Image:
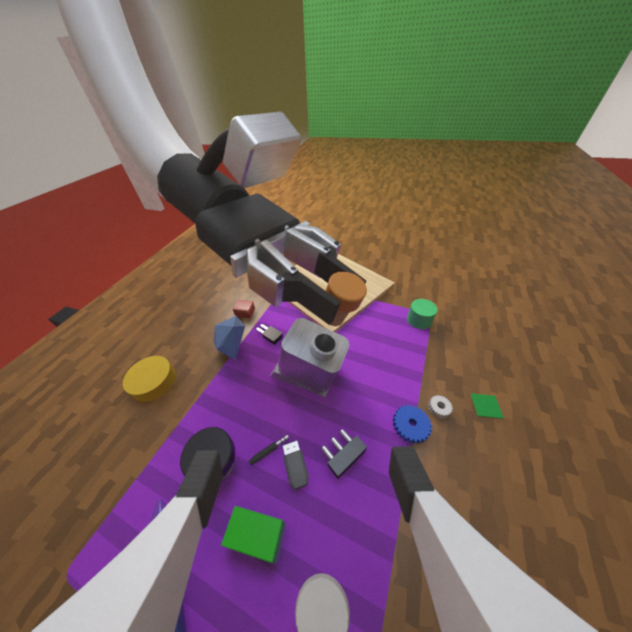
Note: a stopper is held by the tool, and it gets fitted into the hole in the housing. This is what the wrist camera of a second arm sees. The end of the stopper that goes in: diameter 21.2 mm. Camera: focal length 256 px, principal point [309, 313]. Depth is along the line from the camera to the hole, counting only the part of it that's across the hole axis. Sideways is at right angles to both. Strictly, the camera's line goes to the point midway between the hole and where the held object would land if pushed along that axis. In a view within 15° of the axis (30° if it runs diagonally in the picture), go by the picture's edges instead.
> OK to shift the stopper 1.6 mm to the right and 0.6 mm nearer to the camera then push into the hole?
Yes. It's already straight, so go ahead.
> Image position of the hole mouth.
[325, 342]
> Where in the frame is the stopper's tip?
[333, 317]
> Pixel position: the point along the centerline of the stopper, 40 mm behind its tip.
[347, 286]
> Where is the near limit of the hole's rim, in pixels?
[321, 351]
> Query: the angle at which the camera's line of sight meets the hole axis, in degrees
35°
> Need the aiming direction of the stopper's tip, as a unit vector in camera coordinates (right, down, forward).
[-0.19, 0.59, 0.78]
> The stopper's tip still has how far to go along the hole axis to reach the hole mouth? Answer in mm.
39.2 mm
